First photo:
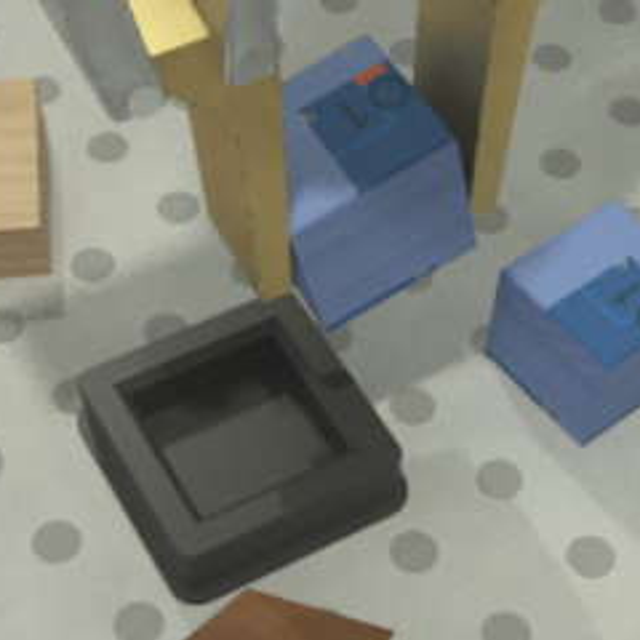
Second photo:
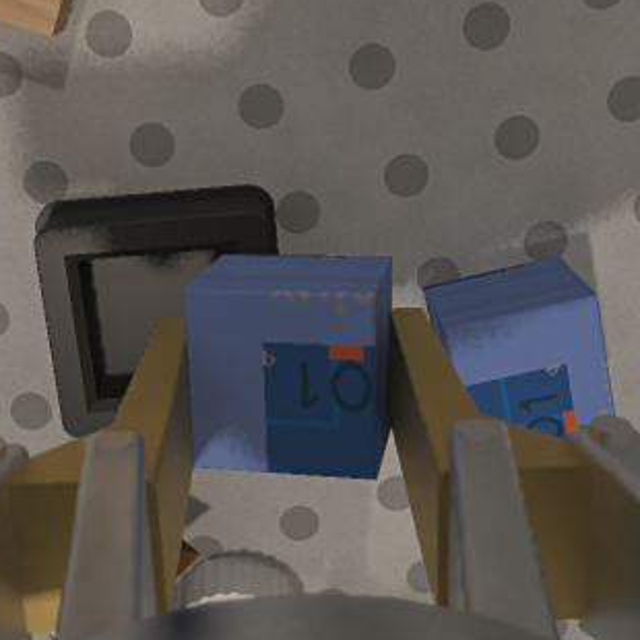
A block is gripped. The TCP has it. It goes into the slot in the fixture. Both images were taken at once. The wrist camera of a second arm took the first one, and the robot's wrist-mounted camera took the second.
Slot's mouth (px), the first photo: [238, 415]
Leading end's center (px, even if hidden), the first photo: [362, 237]
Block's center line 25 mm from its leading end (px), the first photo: [328, 128]
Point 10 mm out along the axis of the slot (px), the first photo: [235, 381]
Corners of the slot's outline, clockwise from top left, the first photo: [126, 388], [272, 326], [351, 443], [201, 512]
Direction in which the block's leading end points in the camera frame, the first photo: [0.22, 0.40, 0.89]
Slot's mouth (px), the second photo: [160, 329]
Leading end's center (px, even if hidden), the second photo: [309, 336]
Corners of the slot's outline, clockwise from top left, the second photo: [75, 264], [229, 251], [243, 392], [95, 404]
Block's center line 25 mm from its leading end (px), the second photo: [278, 385]
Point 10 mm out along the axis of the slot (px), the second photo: [156, 349]
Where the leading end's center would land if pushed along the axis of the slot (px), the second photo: [301, 287]
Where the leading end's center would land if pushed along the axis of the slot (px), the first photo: [357, 331]
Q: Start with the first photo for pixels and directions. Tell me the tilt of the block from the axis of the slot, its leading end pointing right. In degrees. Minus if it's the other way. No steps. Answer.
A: +15
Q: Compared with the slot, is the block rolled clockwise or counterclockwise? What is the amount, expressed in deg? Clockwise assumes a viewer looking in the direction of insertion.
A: Clockwise, 2°
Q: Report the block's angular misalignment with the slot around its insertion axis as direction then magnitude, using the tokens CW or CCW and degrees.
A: CW 2
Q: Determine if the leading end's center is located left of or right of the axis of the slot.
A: Right
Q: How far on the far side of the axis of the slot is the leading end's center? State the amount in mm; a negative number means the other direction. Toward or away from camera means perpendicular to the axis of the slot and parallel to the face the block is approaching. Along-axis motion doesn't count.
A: +19.3
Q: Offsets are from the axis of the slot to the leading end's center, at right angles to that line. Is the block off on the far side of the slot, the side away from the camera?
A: Yes
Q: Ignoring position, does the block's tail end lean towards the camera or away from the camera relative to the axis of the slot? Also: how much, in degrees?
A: Towards, 2°
